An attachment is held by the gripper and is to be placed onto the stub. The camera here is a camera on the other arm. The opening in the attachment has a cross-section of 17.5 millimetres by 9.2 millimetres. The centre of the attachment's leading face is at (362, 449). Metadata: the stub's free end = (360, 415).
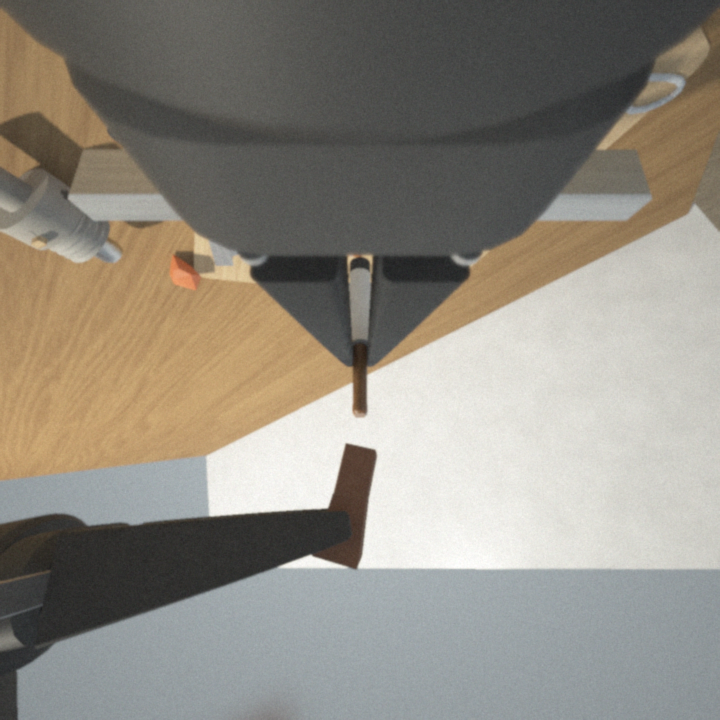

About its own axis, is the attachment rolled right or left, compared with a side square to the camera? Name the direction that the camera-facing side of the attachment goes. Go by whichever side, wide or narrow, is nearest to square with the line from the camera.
left

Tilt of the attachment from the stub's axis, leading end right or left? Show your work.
Leading end at (362, 449)
30 mm back along its center line: (348, 515)
If it were straight, that would be at (362, 516)
The difference has a component of 14.5 px left
At about 2.17 px/mm, that's 14.5 / 2.17 = 6.7 mm
Its rear end leans asin(6.7 / 30) = 13° that way, so its leading end points right
Final answer: right

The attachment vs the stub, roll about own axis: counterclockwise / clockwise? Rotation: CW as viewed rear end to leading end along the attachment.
counterclockwise

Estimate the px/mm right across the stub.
1.9

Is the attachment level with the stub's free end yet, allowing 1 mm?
no

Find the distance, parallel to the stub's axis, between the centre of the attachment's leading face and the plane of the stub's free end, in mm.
16.3 mm

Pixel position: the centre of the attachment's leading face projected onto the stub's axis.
(360, 449)

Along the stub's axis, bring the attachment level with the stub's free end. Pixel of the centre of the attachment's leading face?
(362, 416)
